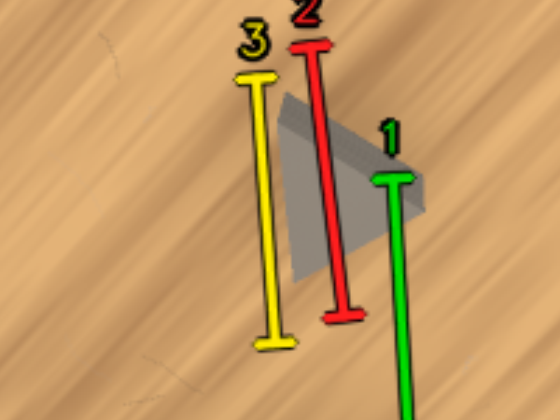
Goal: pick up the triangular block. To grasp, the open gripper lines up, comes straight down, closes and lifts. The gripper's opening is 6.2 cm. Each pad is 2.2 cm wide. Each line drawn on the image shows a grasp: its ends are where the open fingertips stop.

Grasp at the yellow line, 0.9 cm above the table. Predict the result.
It's held firmly, and lifts cleanly.
